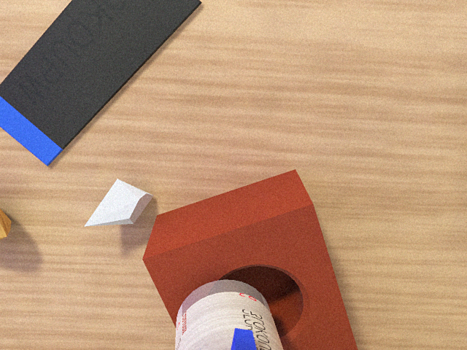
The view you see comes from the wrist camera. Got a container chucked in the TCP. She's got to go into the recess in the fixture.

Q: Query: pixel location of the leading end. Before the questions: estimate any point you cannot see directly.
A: (223, 318)
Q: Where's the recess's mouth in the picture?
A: (257, 310)
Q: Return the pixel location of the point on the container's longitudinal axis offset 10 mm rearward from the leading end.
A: (226, 337)
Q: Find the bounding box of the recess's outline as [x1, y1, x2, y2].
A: [210, 269, 304, 347]
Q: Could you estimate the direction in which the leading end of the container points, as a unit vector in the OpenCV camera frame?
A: [-0.12, -0.27, 0.95]
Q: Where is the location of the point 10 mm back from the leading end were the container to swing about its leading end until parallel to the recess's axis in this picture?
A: (223, 339)
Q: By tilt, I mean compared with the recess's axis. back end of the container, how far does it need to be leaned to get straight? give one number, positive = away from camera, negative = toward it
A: +3.8°
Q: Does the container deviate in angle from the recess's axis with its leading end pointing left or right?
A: Left
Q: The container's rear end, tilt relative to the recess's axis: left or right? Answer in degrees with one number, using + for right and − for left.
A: 4.9
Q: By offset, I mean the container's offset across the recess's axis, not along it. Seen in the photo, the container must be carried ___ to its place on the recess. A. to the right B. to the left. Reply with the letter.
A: A
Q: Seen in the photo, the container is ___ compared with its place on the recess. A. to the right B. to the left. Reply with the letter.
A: B
